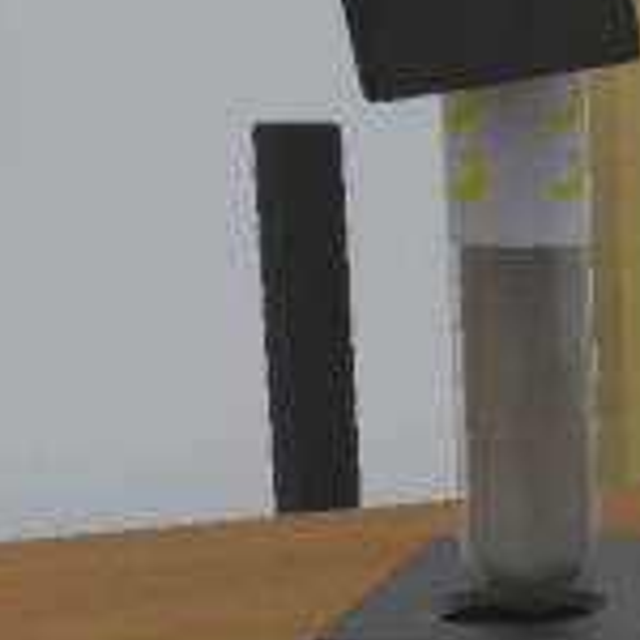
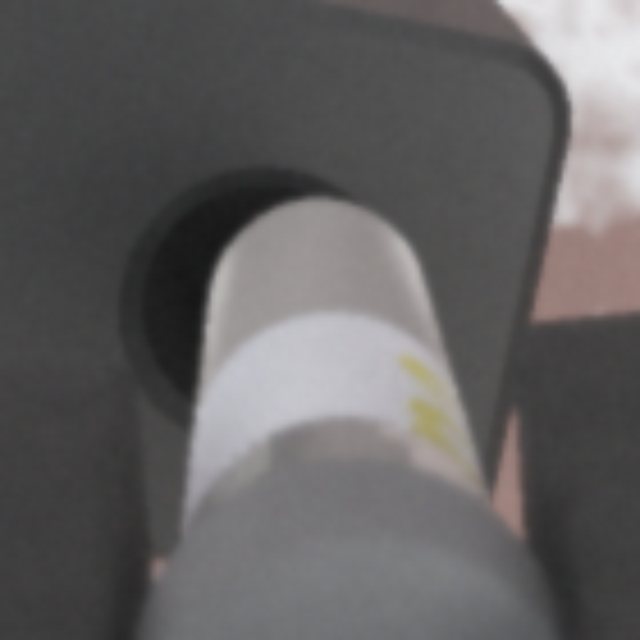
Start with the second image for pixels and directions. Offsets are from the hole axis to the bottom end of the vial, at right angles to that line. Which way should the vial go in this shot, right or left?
It should go left.
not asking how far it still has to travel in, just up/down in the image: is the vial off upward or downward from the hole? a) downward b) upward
b
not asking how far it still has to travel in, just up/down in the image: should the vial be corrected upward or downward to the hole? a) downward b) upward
a
